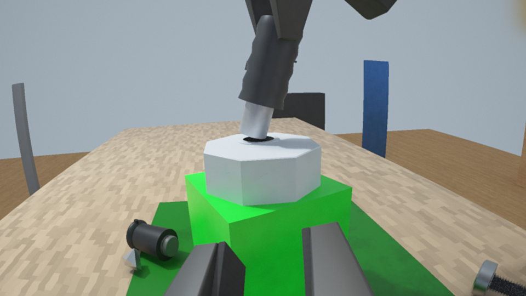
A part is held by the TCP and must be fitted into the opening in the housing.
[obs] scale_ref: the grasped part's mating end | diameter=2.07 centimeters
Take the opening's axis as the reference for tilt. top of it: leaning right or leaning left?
right
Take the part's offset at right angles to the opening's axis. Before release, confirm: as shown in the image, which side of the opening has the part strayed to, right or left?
Left
